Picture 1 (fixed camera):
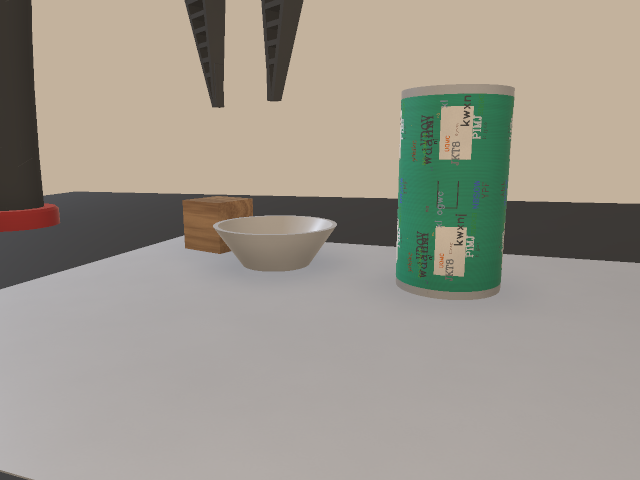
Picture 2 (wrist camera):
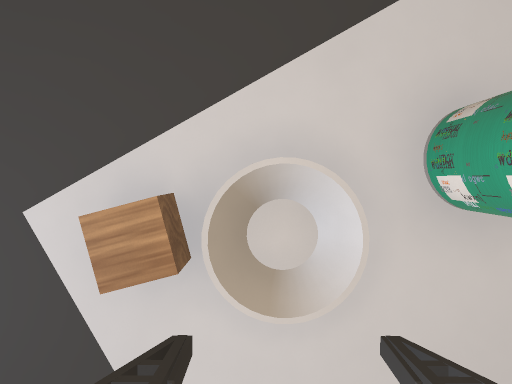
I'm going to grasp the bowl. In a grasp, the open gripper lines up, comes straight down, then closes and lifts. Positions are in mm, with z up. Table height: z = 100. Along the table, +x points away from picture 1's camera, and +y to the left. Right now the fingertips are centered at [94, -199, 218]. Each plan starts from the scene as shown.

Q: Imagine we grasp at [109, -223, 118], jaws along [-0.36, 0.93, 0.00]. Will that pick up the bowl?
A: No

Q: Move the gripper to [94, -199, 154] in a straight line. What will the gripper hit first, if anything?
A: Nothing

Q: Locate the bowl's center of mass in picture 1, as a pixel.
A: [276, 246]
